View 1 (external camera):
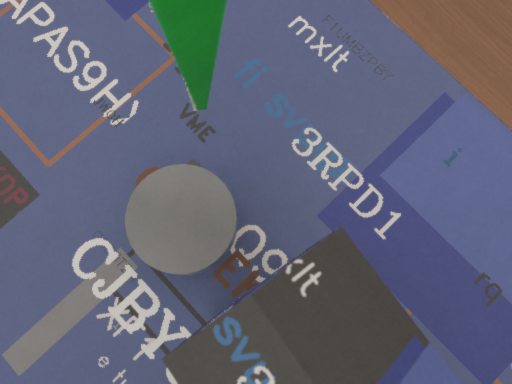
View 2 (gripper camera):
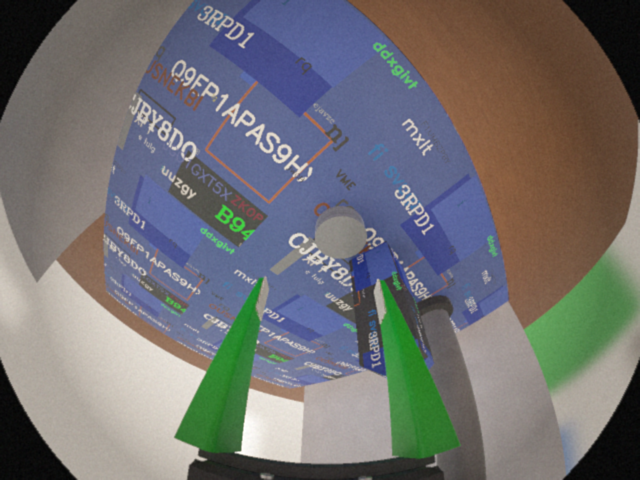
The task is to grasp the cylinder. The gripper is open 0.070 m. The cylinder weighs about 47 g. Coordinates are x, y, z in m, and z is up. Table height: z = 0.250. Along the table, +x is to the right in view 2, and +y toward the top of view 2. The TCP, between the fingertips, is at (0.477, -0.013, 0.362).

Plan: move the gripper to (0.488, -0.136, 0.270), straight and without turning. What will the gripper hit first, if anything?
The carton

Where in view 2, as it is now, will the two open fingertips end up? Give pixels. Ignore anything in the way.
(304, 293) and (356, 294)

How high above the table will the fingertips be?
0.020 m

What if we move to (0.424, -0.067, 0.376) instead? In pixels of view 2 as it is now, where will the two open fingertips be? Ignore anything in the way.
(217, 332) and (298, 341)

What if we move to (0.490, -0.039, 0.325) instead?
(296, 271) and (378, 273)
